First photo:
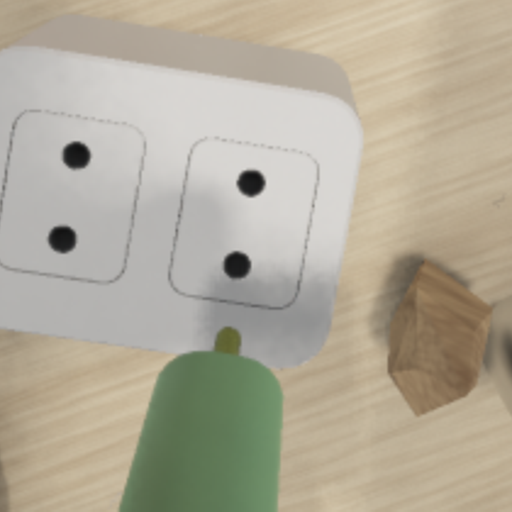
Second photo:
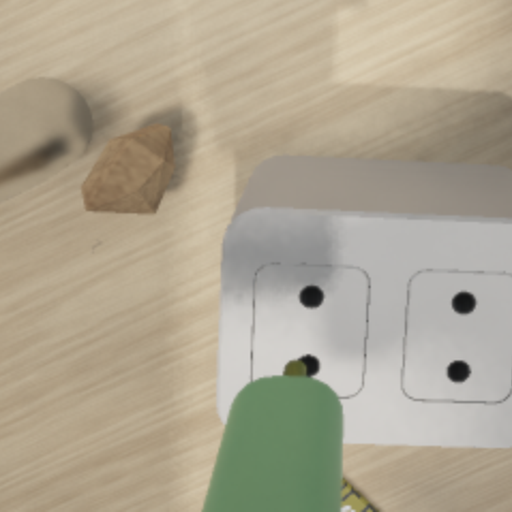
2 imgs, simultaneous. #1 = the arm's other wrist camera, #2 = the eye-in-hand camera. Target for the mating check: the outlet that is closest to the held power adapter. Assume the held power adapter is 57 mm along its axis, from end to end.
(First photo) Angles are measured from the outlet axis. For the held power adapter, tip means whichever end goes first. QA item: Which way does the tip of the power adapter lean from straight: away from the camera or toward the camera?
The tip leans 4° toward the camera.

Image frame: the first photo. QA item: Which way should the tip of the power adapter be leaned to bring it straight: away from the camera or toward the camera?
The tip should be leaned 4° away from the camera.

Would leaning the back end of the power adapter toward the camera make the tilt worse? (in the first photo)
No

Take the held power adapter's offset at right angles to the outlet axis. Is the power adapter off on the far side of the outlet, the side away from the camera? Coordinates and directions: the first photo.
Yes
